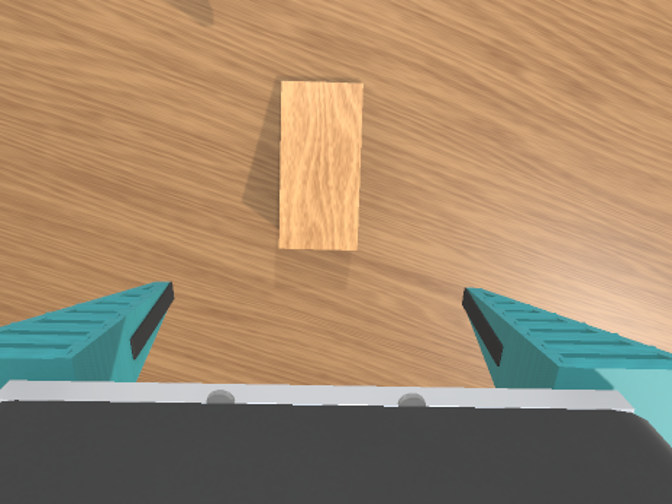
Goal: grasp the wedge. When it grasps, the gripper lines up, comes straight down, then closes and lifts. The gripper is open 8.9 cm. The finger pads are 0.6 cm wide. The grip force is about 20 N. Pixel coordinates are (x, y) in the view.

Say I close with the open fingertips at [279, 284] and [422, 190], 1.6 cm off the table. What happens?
It slips out as the fingers close.
